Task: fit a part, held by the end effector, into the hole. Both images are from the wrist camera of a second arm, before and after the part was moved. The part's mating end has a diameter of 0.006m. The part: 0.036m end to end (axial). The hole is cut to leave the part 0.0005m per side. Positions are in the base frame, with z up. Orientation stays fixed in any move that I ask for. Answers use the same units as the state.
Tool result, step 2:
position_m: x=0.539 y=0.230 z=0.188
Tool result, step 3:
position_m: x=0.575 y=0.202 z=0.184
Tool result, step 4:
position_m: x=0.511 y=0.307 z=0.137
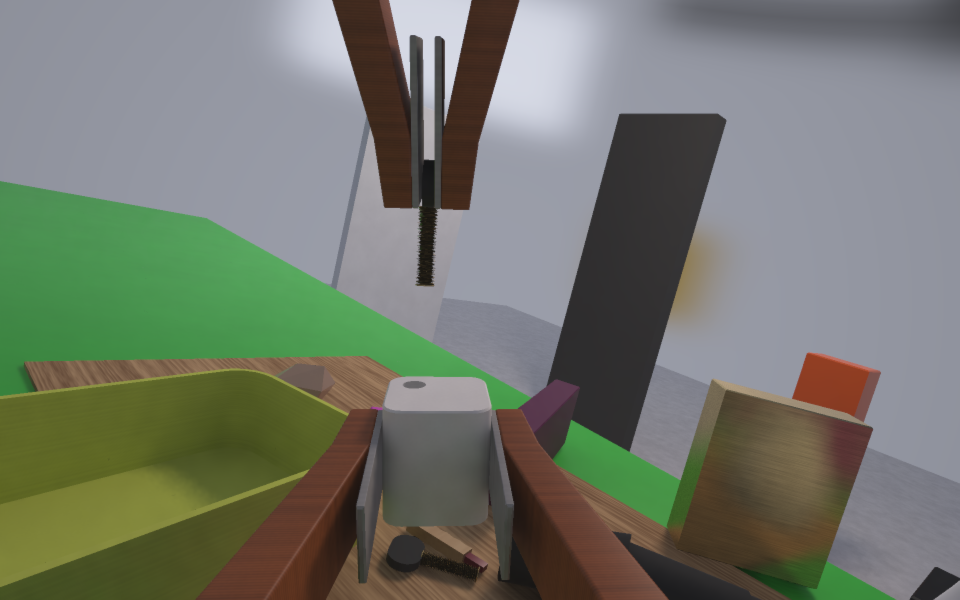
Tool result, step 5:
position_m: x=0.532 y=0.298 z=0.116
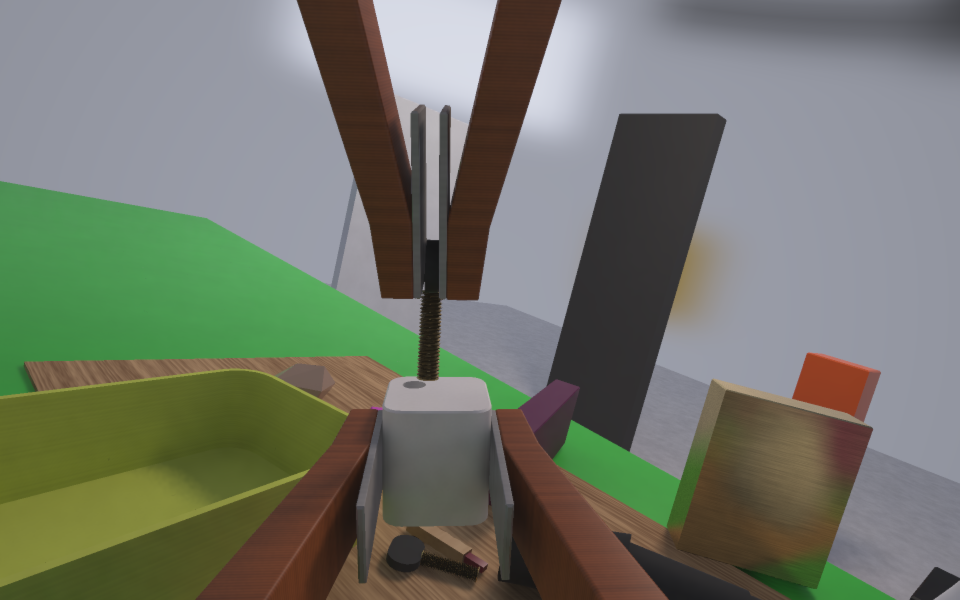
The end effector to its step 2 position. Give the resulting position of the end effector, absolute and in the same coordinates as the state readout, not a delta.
x=0.539 y=0.230 z=0.188
